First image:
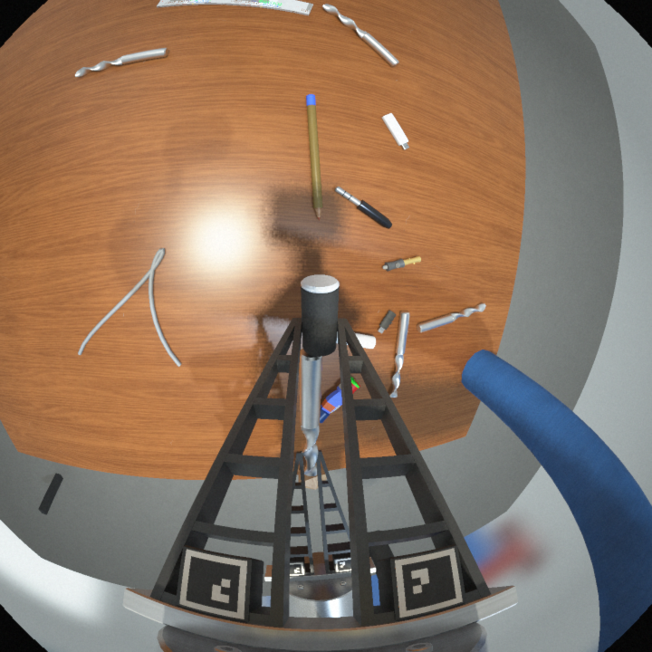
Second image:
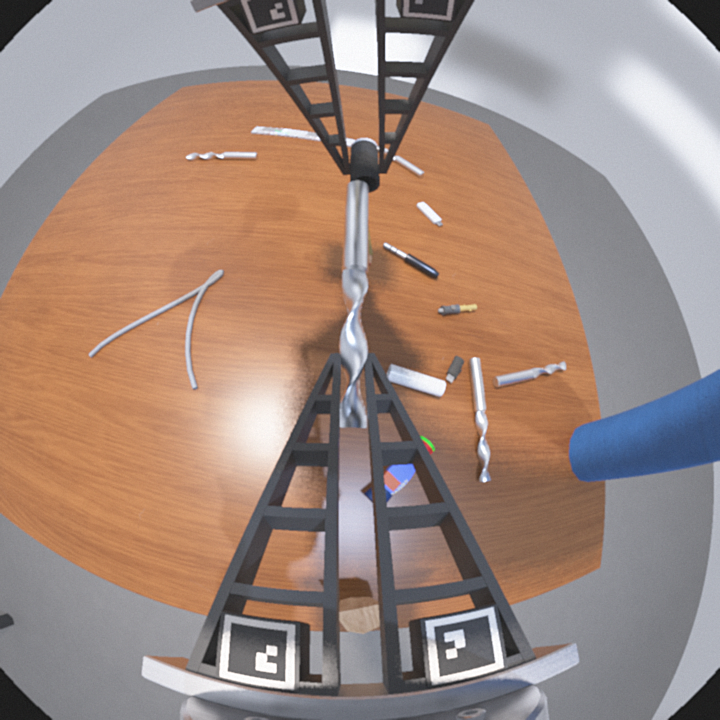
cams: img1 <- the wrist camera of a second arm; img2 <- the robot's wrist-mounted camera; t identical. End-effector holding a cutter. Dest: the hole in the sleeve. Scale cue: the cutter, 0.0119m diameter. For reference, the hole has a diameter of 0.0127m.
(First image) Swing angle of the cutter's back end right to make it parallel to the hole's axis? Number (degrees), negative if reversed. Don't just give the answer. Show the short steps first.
Leading end at (310, 351)
50 mm back along its center line: (310, 417)
If it were straight, that would be at (312, 417)
The difference has a component of 2.4 px left
At about 1.65 px/mm, that's 2.4 / 1.65 = 1.5 mm
Its back end leans asin(1.5 / 50) = 2° that way, so its leading end points right
=> 2

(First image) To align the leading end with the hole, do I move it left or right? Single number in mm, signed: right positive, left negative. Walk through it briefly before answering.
Leading end at (310, 351), hole at (319, 346)
Gap along the axis ≈ 2.4 mm
Pushed straight in, it lands at (310, 347)
Its miss has a component of 8.7 px left
Scale that way ≈ 2.06 px/mm
Offset = 8.7 / 2.06 = 4.2 mm
=> 4.2

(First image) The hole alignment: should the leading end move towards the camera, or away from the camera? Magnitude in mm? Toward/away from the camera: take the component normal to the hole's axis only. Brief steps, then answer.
The first image: leading end at (310, 351), hole at (319, 346)
The second image: leading end at (357, 186), hole at (365, 184)
Let g be the gap along the axis, d the offset away from the first image's camera, and s the offset to the right in the first image
s ≈ -4.2 mm
In the first image it looks 2.4 mm out along the axis: 0.81 g - 0.58 d - 0.01 s = 2.4
In the second image it looks 1.2 mm out along the axis: 0.71 g + 0.7 d = 1.2
Solving: g = 2.4 mm, d = -0.7 mm
=> Away, 0.7 mm
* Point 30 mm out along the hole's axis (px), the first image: (319, 390)
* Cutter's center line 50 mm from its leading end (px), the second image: (355, 263)
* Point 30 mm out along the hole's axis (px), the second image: (366, 226)
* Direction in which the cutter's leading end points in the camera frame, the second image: [0.01, -0.98, 0.19]
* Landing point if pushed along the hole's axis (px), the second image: (357, 183)
